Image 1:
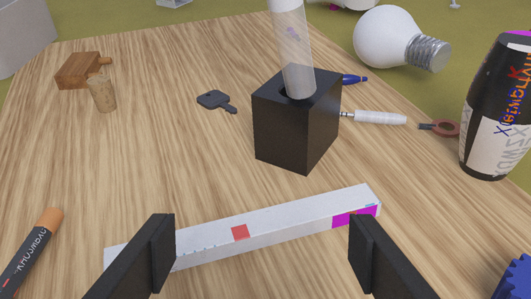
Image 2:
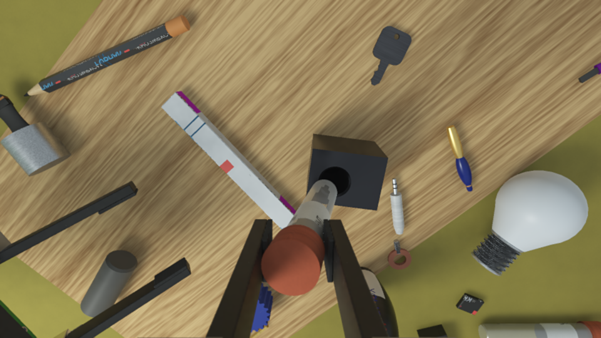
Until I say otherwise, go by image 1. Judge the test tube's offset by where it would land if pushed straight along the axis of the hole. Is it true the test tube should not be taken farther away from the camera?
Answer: No
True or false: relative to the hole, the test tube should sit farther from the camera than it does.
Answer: True
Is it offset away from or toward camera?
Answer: Toward
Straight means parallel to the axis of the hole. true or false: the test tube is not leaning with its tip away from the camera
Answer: false
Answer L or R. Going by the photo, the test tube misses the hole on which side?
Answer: R
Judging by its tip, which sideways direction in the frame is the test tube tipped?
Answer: Right
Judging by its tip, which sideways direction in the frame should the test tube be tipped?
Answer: Left
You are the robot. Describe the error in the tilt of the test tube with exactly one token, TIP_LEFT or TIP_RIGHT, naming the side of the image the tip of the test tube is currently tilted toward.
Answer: TIP_RIGHT
